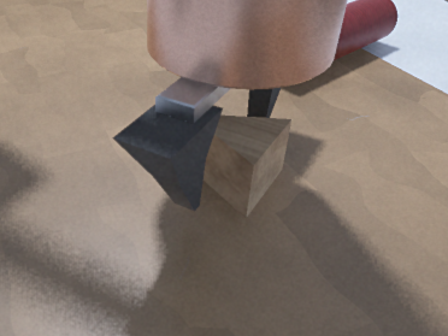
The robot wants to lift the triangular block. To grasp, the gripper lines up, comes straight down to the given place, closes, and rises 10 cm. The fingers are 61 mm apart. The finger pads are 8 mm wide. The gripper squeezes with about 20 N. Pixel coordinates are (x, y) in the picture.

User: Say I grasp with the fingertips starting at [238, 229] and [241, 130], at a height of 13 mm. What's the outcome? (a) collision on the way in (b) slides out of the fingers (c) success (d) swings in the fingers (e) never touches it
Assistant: c
